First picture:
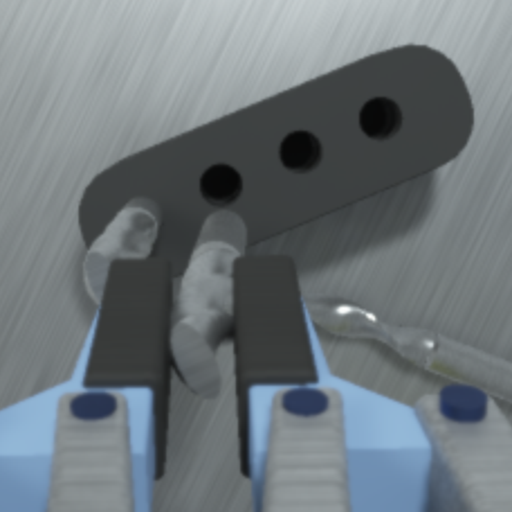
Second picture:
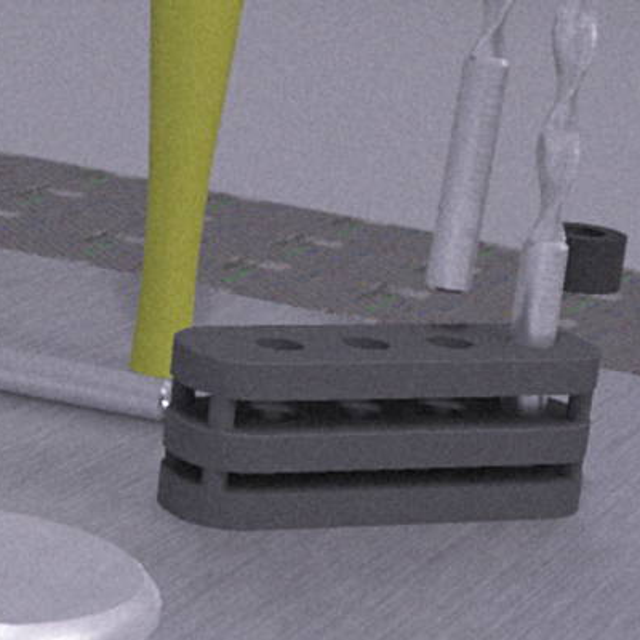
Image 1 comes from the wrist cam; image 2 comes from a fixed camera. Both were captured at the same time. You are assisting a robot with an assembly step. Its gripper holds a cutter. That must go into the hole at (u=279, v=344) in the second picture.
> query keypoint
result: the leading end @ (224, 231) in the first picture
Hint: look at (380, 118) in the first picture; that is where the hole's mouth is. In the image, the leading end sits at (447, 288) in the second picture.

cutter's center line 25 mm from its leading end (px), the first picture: (220, 248)
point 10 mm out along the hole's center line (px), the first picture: (388, 119)
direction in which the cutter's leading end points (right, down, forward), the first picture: [0.04, -0.04, 1.00]
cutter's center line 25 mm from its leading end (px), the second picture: (468, 169)
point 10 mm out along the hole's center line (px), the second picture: (285, 295)
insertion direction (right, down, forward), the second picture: [-0.10, 0.94, 0.32]
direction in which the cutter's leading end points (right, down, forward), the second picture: [-0.14, 0.94, 0.31]
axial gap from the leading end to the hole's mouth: 9.1 mm
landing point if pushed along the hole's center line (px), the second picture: (441, 331)
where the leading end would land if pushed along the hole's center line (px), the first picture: (223, 226)

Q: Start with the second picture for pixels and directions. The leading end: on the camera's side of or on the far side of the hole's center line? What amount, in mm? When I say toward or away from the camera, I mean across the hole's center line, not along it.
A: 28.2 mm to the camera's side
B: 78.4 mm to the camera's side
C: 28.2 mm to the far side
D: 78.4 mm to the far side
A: C

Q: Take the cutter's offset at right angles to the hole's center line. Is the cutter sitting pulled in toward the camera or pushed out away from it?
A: Pushed out away from the camera, 28.2 mm.

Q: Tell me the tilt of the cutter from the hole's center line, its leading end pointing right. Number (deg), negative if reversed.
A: -2

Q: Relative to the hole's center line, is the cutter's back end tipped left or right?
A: right
